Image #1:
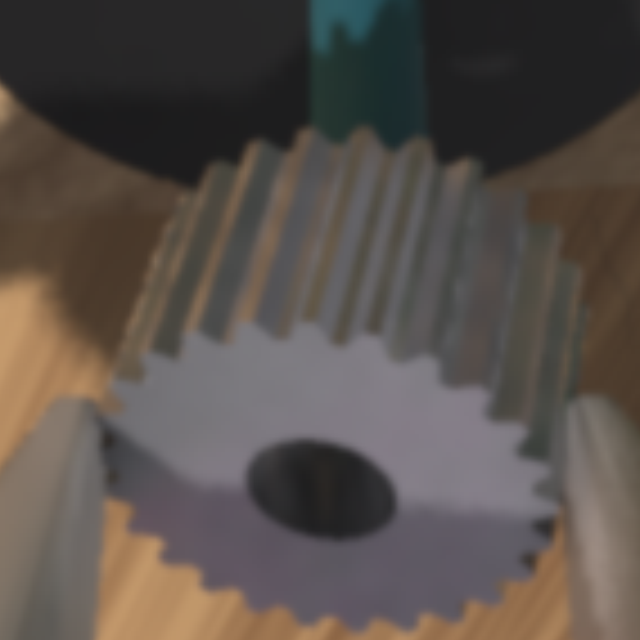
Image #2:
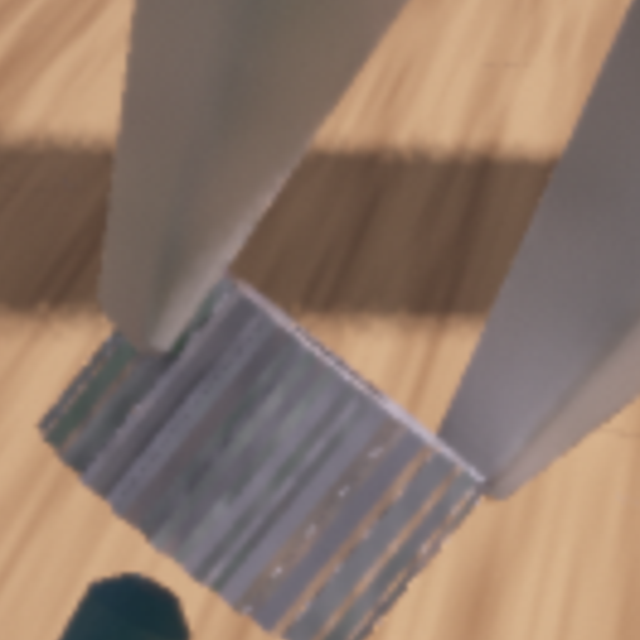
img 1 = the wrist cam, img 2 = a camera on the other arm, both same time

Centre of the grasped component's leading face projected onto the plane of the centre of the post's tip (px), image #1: (370, 251)
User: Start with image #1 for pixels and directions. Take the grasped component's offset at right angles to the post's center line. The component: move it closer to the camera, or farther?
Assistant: Farther
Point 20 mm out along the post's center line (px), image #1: (375, 519)
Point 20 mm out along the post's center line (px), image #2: (302, 328)
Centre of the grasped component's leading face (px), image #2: (191, 544)
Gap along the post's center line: 4.0 mm
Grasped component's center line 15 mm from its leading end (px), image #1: (322, 486)
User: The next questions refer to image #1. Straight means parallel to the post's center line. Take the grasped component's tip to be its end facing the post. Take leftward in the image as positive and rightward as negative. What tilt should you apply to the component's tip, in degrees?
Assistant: 11°
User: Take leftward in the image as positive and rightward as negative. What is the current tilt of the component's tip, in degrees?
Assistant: -11°
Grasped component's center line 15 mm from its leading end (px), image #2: (335, 367)
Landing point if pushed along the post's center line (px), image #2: (161, 596)
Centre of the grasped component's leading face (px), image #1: (371, 298)
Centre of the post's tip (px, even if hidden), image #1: (370, 267)
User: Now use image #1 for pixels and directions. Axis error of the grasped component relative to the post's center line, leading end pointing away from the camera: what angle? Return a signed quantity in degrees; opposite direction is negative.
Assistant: 1
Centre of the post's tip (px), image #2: (153, 587)
